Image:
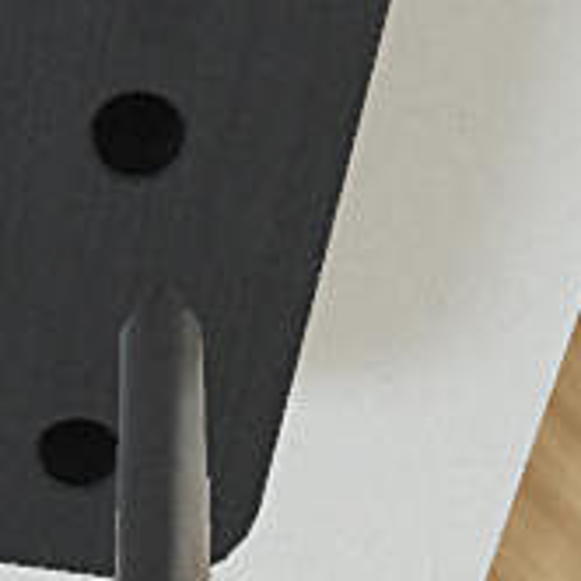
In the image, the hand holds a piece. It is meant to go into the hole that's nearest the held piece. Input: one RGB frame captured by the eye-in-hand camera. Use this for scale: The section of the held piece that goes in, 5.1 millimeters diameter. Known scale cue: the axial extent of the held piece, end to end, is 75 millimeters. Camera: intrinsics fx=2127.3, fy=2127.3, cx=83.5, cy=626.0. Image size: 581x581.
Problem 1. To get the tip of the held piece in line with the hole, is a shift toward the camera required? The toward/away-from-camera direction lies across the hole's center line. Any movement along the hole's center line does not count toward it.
yes
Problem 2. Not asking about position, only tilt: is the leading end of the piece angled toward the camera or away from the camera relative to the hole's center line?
away
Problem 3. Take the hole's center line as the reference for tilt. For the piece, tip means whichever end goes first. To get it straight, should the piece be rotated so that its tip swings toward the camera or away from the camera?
Toward the camera
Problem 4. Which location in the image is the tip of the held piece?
(161, 282)
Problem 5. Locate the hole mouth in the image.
(137, 137)
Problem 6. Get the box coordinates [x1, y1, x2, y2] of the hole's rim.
[90, 94, 183, 179]
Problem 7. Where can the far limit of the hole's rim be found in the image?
(137, 179)
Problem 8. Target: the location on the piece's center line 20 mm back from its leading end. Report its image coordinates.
(162, 437)
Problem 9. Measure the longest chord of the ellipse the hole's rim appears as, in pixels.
93 px
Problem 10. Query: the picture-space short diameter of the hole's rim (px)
84 px
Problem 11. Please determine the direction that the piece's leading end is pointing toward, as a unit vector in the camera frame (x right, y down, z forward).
[0.03, -0.59, 0.81]
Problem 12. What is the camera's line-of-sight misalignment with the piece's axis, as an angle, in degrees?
27 degrees
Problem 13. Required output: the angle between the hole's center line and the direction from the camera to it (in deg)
27 degrees
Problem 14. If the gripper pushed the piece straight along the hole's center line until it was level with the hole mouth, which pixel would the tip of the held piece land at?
(161, 158)
